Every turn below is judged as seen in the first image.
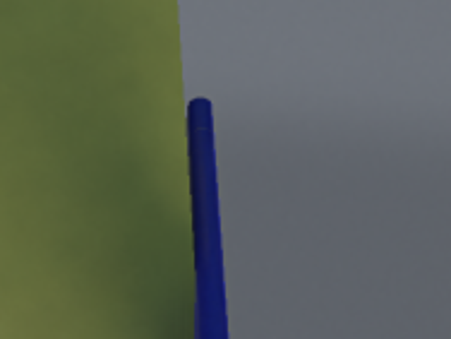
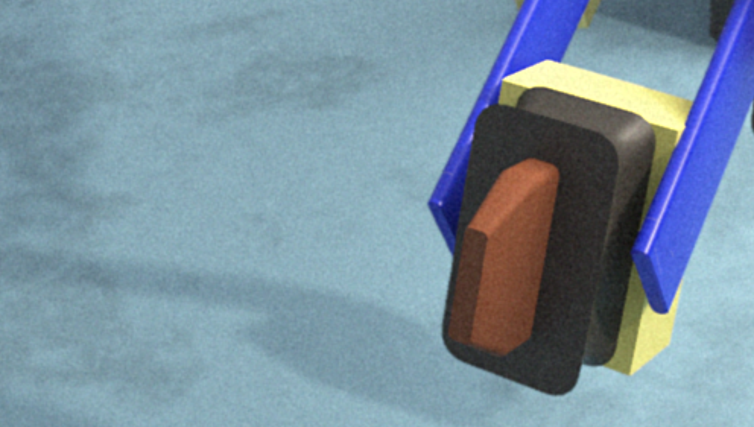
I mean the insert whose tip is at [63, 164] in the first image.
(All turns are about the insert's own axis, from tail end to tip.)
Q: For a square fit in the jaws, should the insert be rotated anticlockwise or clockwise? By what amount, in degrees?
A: 5.0° clockwise
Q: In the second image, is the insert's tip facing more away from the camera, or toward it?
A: Toward
